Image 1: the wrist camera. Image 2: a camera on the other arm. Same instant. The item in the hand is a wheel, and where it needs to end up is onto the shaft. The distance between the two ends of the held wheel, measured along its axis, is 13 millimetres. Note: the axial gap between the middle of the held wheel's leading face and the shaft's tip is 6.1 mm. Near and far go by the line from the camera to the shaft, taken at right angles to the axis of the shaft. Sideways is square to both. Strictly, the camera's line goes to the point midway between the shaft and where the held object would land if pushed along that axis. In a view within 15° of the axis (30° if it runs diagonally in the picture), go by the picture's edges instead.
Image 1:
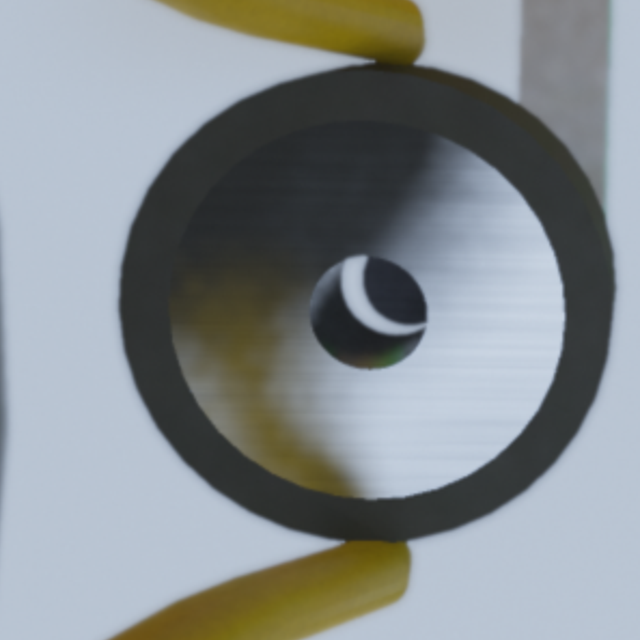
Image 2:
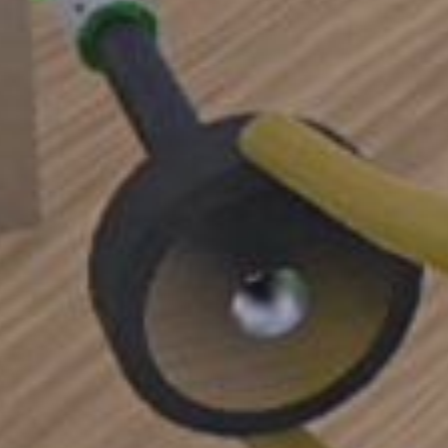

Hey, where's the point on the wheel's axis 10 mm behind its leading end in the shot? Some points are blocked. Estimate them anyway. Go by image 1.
(375, 305)
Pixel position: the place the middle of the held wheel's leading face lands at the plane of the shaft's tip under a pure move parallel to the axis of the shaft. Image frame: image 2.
(223, 224)
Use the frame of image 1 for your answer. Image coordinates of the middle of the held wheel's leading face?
(396, 282)
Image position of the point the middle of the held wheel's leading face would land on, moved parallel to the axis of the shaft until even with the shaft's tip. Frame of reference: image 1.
(409, 279)
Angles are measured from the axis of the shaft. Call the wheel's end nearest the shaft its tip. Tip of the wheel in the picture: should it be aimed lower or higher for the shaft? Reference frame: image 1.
lower
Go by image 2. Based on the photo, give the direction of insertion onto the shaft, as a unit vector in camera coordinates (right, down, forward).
[-0.33, -0.63, 0.70]
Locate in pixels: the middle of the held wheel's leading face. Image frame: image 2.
(238, 252)
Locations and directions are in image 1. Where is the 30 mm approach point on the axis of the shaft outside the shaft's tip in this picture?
(330, 291)
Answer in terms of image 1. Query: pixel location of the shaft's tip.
(409, 278)
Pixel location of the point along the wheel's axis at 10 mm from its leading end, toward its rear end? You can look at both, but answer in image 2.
(263, 290)
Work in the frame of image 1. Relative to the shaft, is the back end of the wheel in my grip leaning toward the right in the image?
Yes
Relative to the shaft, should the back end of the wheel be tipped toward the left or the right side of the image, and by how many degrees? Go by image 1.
Toward the left side, 2 degrees
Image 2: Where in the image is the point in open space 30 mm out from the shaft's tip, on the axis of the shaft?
(306, 372)
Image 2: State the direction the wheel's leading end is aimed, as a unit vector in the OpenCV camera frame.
[-0.30, -0.51, 0.81]
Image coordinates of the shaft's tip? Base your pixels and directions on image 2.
(222, 225)
